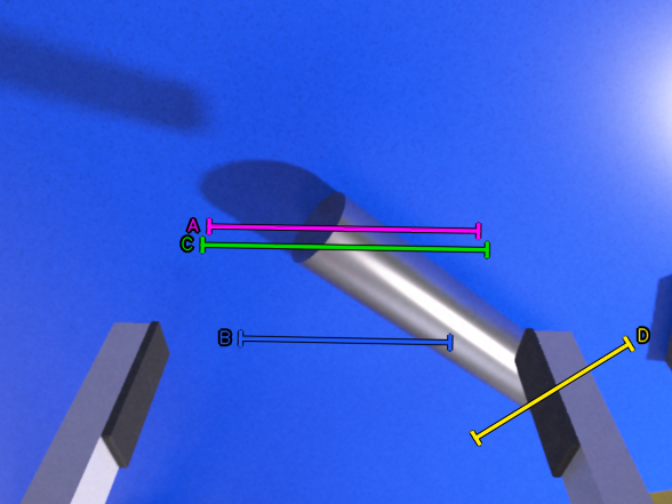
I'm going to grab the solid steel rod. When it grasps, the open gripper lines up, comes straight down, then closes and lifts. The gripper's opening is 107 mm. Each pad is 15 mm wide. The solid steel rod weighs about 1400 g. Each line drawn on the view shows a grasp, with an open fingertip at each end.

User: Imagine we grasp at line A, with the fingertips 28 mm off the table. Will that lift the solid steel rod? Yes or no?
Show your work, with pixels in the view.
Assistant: Open fingertips: (209, 226) and (478, 230)
Way in: clear.
The fingers overlap it by 7 mm from their tips.
They meet a corner or a slope.
That's too steep for friction to hold.
Answer: No
